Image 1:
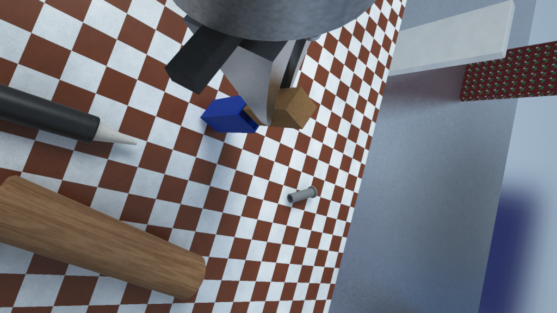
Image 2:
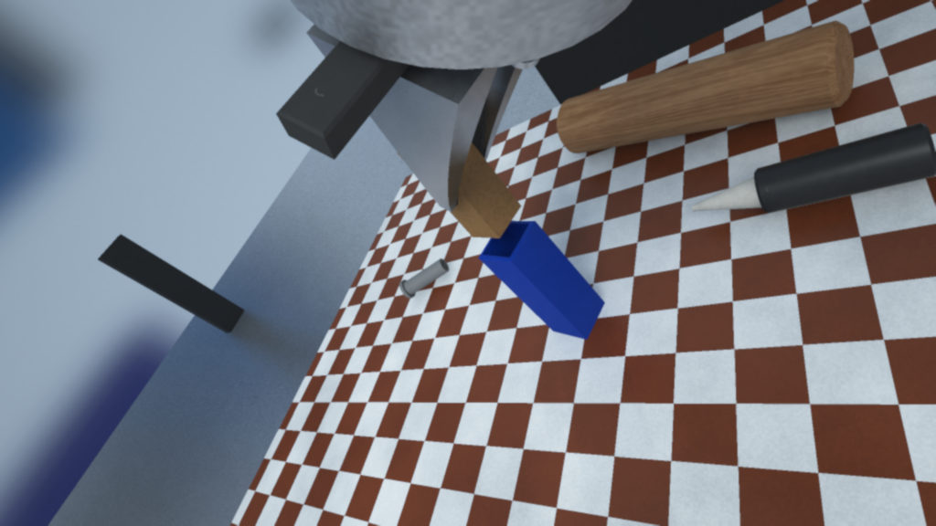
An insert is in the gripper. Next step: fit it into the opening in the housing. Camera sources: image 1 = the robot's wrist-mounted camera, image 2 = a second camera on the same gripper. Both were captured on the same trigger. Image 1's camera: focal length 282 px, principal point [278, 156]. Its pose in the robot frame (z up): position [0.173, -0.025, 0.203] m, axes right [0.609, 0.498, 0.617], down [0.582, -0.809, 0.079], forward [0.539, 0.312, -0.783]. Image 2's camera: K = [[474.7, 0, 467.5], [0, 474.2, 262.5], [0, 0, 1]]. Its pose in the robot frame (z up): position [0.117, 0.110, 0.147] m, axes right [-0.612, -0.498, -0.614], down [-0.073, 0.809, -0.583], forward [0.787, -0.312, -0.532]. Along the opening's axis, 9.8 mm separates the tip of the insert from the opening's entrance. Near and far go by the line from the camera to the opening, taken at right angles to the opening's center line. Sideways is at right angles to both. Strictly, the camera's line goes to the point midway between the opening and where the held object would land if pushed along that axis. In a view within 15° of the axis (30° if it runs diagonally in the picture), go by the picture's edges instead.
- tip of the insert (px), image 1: [257, 108]
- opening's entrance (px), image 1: [253, 113]
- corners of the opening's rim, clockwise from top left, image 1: [251, 96], [266, 112], [254, 130], [238, 114]
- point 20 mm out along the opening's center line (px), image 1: [272, 111]
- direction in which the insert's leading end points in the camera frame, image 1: [-0.60, -0.13, 0.79]
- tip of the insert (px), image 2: [496, 221]
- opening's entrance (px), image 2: [505, 239]
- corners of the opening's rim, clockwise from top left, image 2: [501, 223], [529, 223], [509, 257], [482, 254]
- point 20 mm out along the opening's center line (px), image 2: [471, 202]
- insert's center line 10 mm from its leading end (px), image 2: [479, 201]
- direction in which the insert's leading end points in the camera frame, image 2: [0.59, 0.63, 0.50]
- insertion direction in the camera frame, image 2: [0.61, 0.58, 0.53]
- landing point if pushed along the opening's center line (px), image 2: [512, 239]
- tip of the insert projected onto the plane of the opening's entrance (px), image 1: [248, 109]
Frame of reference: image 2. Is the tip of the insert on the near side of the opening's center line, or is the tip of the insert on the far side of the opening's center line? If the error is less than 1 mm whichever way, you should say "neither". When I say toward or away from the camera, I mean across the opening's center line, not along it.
near side
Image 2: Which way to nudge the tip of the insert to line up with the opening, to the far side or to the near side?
far side
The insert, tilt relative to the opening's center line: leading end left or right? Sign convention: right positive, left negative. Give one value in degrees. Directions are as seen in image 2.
-2
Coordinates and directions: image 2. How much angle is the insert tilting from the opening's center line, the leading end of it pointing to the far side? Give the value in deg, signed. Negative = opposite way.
-2
